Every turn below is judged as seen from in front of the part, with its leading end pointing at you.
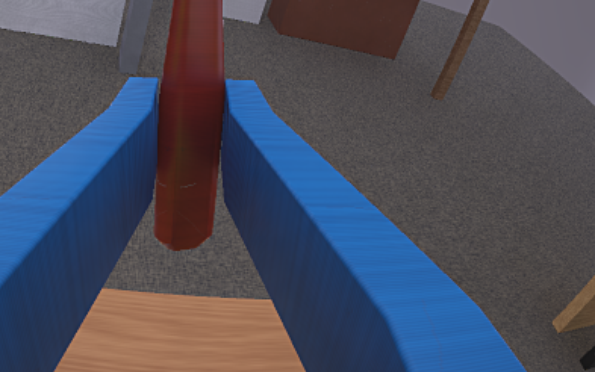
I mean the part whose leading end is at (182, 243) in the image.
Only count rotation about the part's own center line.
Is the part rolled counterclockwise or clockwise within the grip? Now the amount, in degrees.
Clockwise, 20.1°
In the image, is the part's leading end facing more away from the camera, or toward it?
Away
